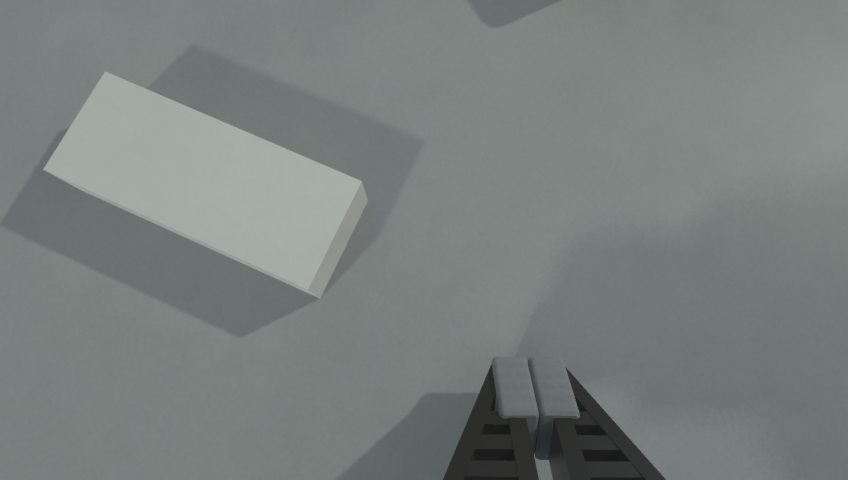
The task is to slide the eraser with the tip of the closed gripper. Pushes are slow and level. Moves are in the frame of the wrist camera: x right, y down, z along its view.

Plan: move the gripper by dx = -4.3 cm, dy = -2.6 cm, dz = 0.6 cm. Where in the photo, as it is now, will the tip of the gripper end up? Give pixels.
[304, 242]

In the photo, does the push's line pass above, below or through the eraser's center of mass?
Through it

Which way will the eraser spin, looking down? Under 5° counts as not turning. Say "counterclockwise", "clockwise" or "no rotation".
no rotation
